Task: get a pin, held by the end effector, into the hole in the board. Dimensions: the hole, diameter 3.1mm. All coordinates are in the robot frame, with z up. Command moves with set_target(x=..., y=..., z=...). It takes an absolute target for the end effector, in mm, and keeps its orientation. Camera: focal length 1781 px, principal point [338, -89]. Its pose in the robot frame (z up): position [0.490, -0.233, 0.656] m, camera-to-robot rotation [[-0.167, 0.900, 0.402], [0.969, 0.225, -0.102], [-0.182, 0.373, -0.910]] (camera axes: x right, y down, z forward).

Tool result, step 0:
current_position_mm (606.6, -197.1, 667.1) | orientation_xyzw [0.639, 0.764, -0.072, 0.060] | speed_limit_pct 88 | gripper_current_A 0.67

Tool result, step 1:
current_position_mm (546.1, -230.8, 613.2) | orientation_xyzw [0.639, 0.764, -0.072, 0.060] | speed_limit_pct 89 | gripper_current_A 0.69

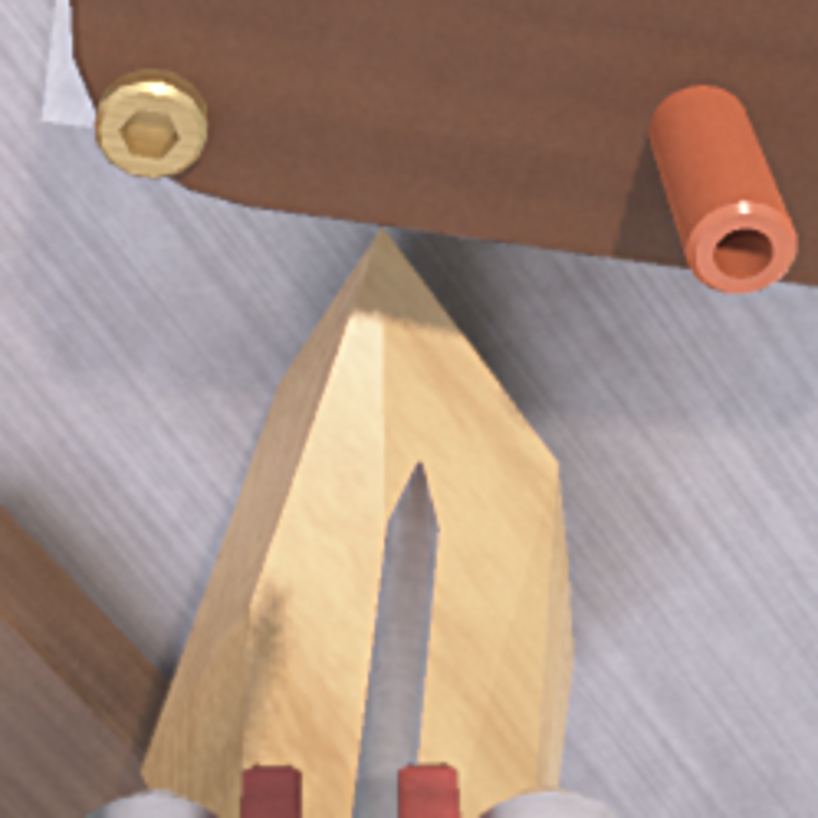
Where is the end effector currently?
(546.1, -230.8, 613.2)
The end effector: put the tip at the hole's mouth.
set_target(x=541.2, y=-217.1, z=597.3)
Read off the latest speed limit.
89%
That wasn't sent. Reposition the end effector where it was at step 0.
set_target(x=606.6, y=-197.1, z=667.1)
